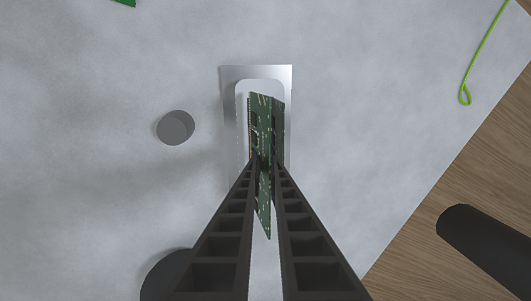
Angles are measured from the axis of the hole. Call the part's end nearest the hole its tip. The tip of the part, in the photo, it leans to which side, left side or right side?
left

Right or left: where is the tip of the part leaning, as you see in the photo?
left

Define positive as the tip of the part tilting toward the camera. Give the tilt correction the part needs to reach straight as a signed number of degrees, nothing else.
-2

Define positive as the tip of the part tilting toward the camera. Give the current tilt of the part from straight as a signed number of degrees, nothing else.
2

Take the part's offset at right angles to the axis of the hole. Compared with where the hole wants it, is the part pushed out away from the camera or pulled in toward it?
Pulled in

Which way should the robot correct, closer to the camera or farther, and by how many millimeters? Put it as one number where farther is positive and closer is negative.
+6.1 mm
